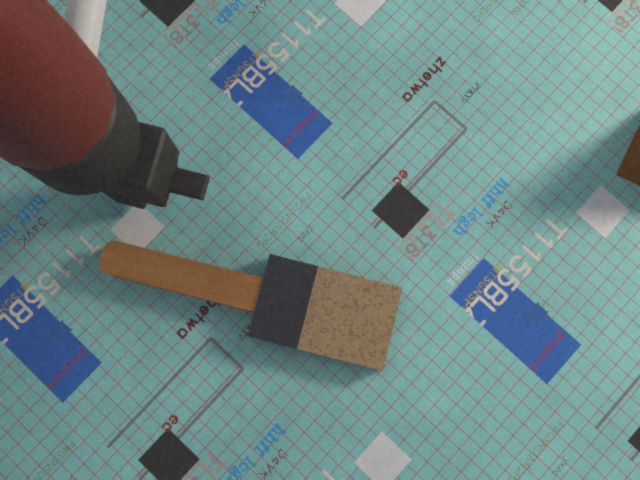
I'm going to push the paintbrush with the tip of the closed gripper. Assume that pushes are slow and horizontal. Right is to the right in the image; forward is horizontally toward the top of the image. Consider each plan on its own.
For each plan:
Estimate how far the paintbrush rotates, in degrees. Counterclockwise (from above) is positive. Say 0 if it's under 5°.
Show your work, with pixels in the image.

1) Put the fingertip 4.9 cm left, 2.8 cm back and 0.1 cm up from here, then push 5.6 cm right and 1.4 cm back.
Center of mass: [270, 298]
Path: [40, 240] to [145, 266]
The line of the push goes through the center of mass.
That leaves almost no lever to turn it.
Answer: 0

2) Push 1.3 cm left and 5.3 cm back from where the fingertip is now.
Center of mass: [270, 298]
Path: [135, 188] to [106, 287]
Looking along the push, its line passes 8.5 cm right of the center of mass.
Pushing on the right turns it counterclockwise.
Answer: 18

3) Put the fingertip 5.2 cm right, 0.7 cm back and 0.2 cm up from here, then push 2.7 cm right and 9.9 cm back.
Center of mass: [270, 298]
Path: [231, 201] to [280, 390]
Looking along the push, its line passes 0.7 cm right of the center of mass.
Pushing on the right turns it counterclockwise.
Answer: 33

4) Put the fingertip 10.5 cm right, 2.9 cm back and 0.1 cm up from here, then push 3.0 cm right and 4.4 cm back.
Center of mass: [270, 298]
Path: [332, 241] to [389, 324]
Looking along the push, its line passes 4.4 cm left of the center of mass.
Pushing on the left turns it clockwise.
Answer: -17

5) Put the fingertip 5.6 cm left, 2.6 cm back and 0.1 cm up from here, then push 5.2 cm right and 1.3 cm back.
Center of mass: [270, 298]
Path: [27, 236] to [126, 261]
The line of the push goes through the center of mass.
That leaves almost no lever to turn it.
Answer: 0
